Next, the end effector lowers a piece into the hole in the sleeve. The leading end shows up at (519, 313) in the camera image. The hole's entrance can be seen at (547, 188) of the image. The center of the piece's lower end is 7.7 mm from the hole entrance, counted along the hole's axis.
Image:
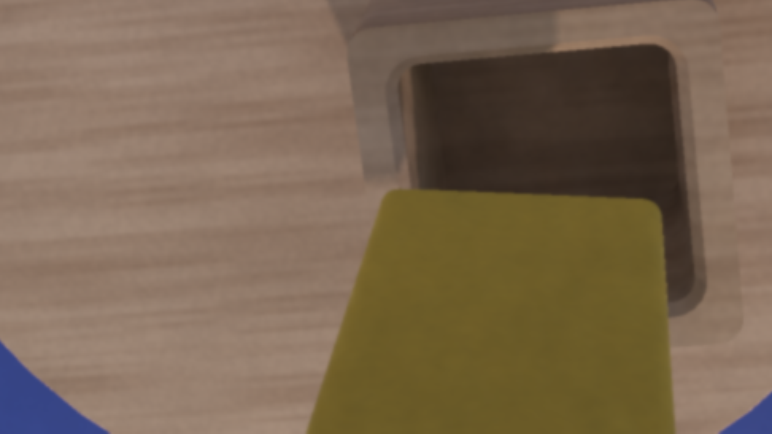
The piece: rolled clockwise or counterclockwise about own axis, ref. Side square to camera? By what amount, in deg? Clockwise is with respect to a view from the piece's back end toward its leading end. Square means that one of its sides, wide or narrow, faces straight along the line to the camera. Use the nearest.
Counterclockwise, 5 deg

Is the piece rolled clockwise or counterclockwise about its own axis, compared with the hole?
Clockwise

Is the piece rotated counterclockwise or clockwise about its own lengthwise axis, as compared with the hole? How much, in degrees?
Clockwise, 7 deg

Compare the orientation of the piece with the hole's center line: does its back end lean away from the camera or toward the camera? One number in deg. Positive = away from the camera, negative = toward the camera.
+3

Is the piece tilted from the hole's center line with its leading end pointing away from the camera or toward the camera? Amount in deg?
Toward, 3 deg

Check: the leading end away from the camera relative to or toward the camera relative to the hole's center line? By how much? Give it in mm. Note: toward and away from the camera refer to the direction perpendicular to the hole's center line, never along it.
Away, 6.2 mm

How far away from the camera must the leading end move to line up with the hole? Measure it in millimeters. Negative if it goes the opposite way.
-6.2

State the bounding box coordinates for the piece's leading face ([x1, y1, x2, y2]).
[394, 194, 648, 427]

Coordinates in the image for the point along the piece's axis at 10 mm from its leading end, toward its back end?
(510, 392)

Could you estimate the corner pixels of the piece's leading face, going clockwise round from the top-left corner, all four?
(394, 194), (648, 205), (639, 427), (397, 414)

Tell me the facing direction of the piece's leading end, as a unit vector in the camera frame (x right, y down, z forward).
[0.10, -0.30, 0.95]

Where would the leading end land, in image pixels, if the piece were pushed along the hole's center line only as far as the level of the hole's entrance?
(523, 265)

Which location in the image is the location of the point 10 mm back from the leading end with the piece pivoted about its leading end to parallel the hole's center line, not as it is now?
(513, 385)
